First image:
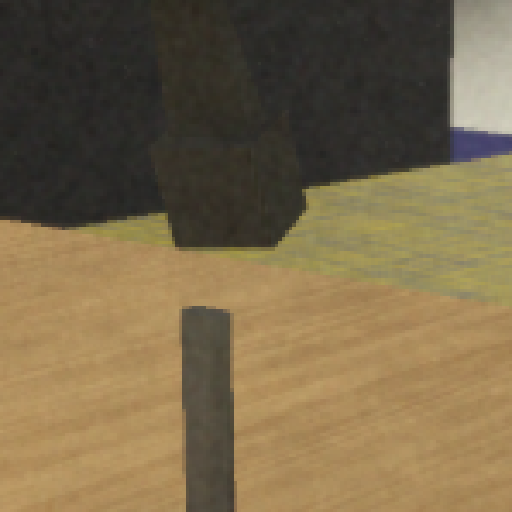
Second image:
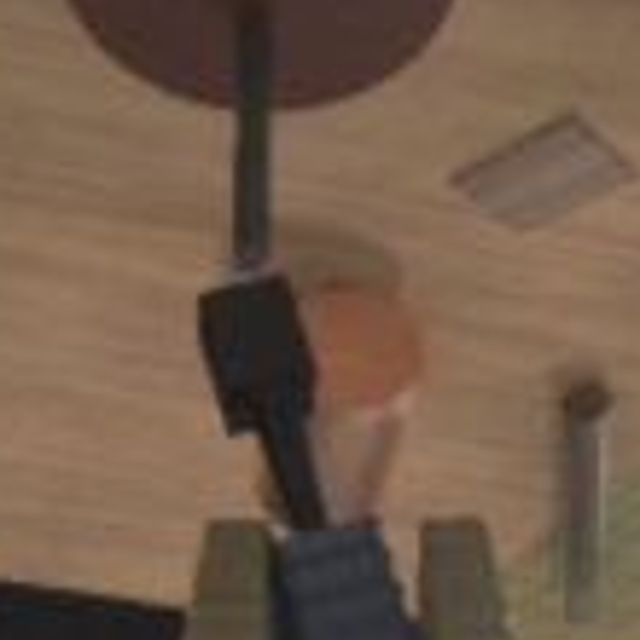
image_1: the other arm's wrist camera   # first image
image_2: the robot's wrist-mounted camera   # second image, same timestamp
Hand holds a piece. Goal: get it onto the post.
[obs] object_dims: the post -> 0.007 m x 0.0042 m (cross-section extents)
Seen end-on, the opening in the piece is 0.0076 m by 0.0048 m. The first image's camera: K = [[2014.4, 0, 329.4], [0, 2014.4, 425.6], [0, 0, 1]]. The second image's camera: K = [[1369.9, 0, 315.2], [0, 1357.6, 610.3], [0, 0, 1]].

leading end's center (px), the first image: (242, 228)
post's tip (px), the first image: (205, 311)
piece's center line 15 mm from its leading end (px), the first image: (214, 115)
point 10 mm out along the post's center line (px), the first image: (203, 232)
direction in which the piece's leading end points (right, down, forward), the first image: [0.20, 0.84, 0.50]
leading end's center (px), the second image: (241, 309)
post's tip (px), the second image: (250, 259)
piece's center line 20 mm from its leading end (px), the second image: (287, 454)
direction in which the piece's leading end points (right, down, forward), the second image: [-0.29, -0.92, 0.25]
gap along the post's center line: 10.6 mm
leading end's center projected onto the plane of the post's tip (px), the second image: (242, 237)
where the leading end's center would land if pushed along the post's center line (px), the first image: (243, 313)
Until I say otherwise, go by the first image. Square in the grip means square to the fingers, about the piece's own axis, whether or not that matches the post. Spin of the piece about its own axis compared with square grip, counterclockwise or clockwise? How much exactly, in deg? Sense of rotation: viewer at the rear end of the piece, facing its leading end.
5° clockwise
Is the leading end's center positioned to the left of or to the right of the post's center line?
right
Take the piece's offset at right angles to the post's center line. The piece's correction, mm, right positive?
-4.7 mm
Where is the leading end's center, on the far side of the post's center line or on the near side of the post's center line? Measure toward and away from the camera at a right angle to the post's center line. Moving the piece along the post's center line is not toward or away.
near side
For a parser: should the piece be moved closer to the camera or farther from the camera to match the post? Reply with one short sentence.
It should be moved farther from the camera.
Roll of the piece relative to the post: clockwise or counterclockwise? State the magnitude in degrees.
15° counterclockwise
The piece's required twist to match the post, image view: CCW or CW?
CW
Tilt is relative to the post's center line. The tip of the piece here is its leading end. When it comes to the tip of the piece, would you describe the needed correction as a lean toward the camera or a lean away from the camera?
Toward
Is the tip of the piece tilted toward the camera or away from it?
away
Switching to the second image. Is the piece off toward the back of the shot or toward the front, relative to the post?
Toward the front
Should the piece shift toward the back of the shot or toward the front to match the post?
Toward the back
